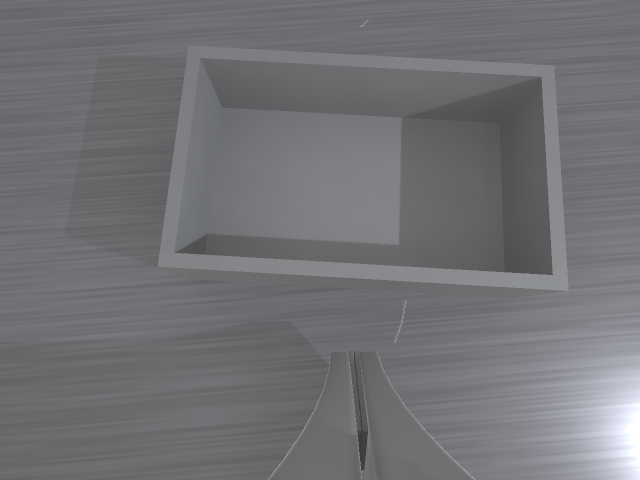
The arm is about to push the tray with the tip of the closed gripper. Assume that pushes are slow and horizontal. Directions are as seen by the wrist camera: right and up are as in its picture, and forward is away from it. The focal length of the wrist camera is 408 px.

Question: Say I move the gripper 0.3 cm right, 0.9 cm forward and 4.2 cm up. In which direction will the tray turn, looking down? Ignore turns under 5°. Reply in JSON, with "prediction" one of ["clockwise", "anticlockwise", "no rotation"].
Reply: {"prediction": "no rotation"}
